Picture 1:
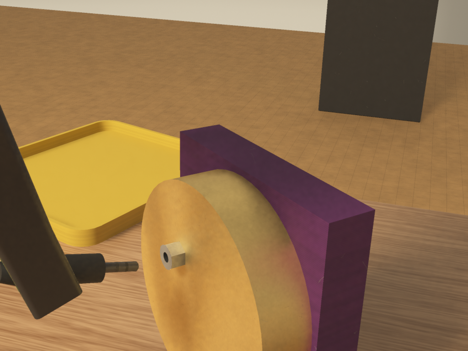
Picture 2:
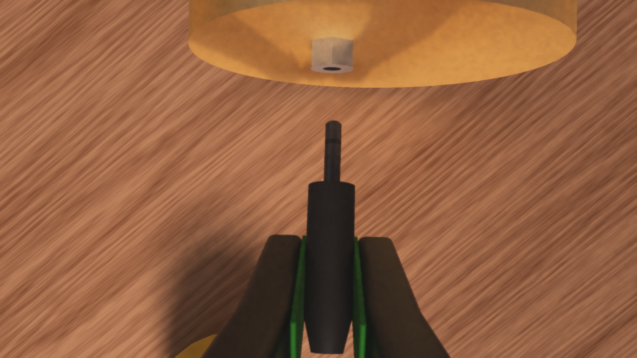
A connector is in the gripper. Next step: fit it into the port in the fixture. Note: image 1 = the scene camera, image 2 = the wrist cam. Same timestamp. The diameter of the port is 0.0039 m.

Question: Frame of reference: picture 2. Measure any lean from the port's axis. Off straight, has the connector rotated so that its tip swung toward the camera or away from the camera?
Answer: Away from the camera
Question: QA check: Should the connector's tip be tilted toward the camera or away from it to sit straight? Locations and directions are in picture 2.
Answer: The tip should be tilted 14° toward the camera.
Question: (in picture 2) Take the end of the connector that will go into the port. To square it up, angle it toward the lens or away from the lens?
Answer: Toward the lens
